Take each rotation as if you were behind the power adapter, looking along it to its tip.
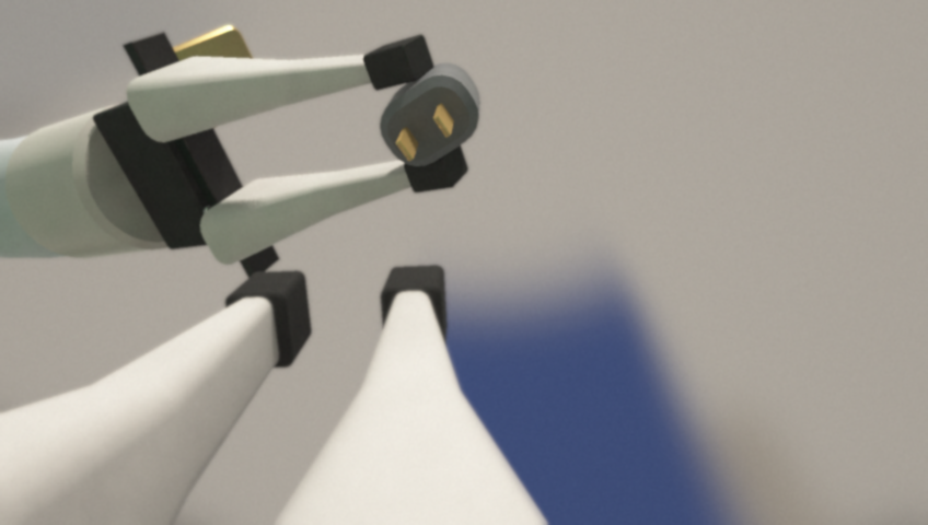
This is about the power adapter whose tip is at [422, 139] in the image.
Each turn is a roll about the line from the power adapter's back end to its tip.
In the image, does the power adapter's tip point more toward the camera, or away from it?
toward
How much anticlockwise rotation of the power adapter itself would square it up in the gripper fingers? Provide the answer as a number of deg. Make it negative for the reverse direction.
15
